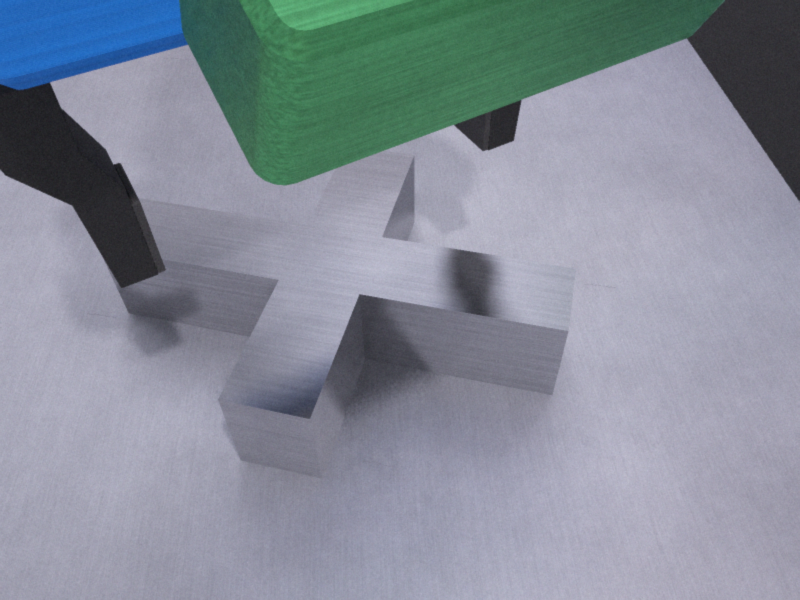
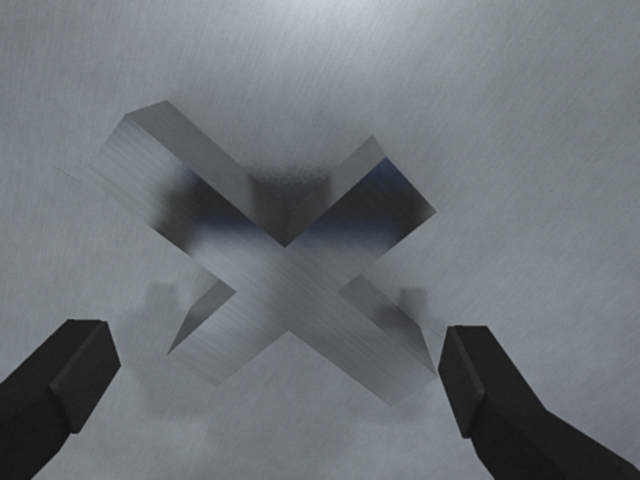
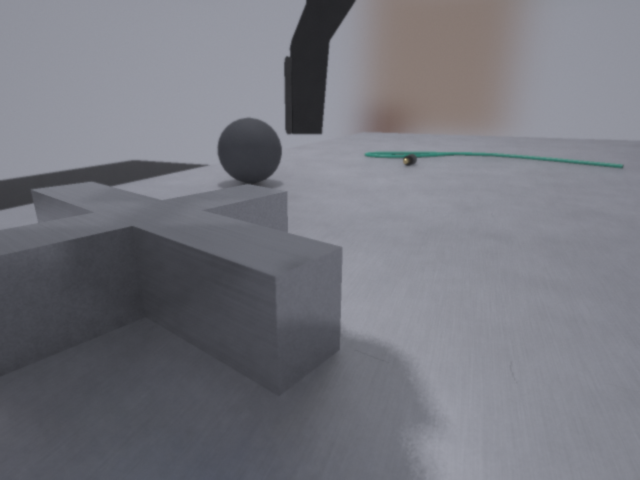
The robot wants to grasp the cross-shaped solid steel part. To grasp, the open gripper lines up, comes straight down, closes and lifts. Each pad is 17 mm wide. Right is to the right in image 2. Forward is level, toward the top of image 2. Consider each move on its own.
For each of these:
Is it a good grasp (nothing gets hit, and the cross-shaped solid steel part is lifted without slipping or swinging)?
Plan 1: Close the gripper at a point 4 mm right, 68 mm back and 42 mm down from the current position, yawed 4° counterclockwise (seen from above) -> No
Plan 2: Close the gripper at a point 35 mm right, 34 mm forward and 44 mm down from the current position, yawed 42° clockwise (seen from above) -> No
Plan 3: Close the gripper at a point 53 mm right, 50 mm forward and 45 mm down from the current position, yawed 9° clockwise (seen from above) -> No
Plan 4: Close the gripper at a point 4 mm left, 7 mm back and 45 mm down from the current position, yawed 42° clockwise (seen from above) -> No
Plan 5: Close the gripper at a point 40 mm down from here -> Yes
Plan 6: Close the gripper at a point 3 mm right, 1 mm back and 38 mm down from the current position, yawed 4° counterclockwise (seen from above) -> Yes
